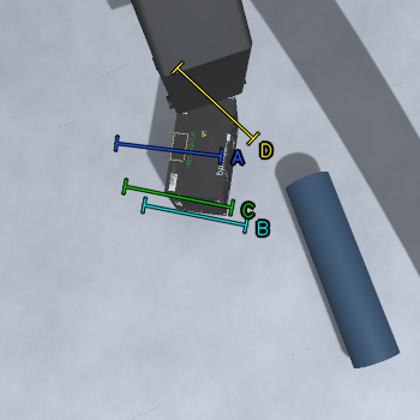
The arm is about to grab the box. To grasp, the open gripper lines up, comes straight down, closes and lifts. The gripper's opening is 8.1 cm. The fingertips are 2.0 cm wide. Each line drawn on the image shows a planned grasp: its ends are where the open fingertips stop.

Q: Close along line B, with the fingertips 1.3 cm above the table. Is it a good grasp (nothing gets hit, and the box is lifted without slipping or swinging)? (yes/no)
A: yes
